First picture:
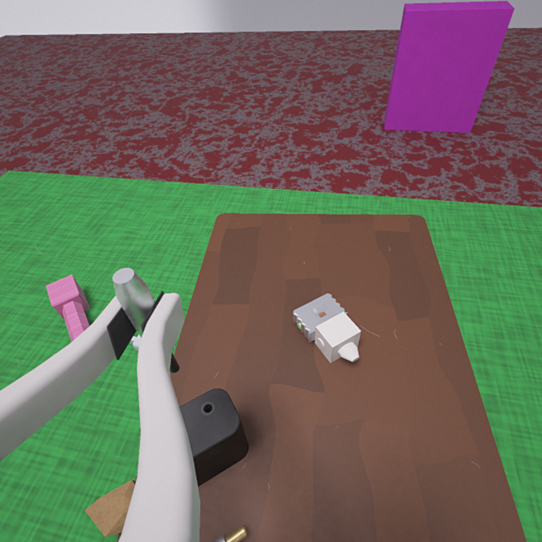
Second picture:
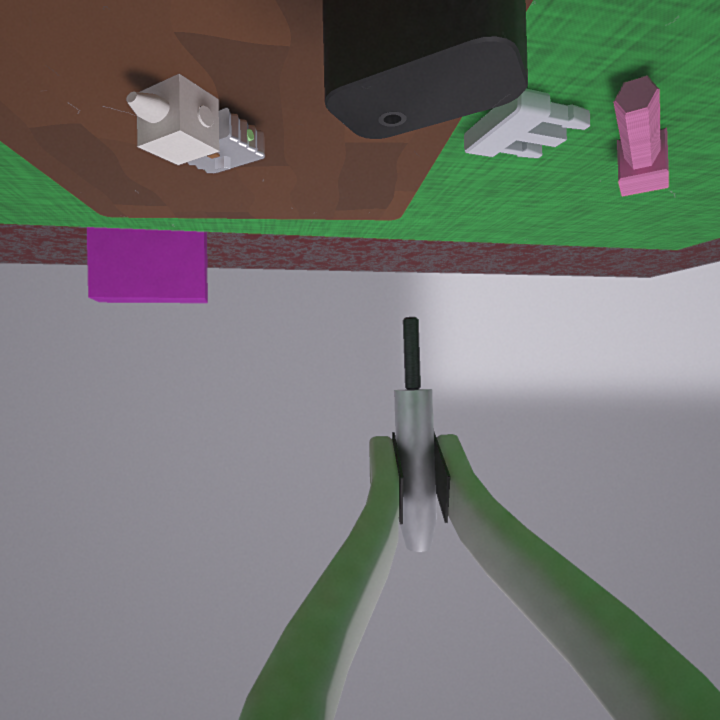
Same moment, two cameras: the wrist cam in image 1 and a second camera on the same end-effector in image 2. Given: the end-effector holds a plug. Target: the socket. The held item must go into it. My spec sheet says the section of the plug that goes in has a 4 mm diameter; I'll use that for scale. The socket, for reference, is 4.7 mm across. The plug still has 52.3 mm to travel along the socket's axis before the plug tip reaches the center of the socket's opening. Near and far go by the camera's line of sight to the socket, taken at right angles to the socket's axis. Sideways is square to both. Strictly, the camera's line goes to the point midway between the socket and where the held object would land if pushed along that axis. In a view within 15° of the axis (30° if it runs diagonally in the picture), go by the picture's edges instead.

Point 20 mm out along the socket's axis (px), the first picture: (200, 391)
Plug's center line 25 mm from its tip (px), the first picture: (156, 335)
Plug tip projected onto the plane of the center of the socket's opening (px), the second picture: (405, 108)

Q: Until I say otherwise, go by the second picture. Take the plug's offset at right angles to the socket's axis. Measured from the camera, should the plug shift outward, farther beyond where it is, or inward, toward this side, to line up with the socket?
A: Outward
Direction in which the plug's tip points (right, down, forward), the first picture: [0.07, 0.68, 0.73]

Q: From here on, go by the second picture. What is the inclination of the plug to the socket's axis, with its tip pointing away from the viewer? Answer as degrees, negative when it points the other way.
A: 0
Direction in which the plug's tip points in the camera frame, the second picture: [-0.03, -1.00, 0.02]
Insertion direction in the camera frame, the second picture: [-0.02, -1.00, 0.02]

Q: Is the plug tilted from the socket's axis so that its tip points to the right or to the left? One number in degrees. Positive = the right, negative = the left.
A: 0
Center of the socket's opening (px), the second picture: (392, 119)
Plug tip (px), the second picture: (410, 317)
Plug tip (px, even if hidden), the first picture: (175, 369)
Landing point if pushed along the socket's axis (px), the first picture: (201, 418)
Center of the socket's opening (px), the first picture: (207, 408)
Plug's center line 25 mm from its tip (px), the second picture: (414, 418)

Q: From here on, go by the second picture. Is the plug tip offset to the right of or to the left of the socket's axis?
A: Right
